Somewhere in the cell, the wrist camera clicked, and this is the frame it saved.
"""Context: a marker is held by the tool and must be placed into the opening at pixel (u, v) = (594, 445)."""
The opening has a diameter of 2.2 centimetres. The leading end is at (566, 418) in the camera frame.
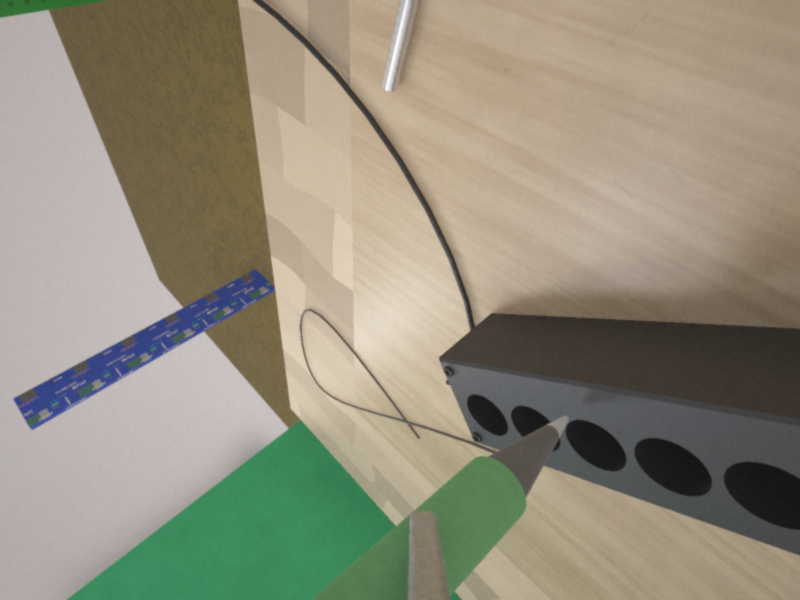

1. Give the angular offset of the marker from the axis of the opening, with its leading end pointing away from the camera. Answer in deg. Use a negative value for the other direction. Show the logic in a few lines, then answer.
If it were straight, the marker would be seen about 54° from end-on
It's seen about 42° from end-on
Its back end leans 54 - 42 = 12° nearer to the camera, so its leading end points further from the camera
So: +12
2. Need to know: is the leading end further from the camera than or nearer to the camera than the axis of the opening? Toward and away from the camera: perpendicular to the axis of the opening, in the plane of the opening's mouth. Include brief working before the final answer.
Leading end at (566, 418), opening at (594, 445)
Gap along the axis ≈ 7.1 mm
Pushed straight in, it lands at (577, 405)
Its miss has a component of 21.4 px nearer to the camera
Scale that way ≈ 1.74 px/mm
Offset = 21.4 / 1.74 = 12.3 mm
So: Nearer
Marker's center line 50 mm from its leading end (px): (476, 507)
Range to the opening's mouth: 18.5 cm
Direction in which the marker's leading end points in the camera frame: [0.70, -0.31, 0.64]
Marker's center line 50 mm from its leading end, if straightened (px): (472, 530)
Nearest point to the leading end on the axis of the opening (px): (584, 459)
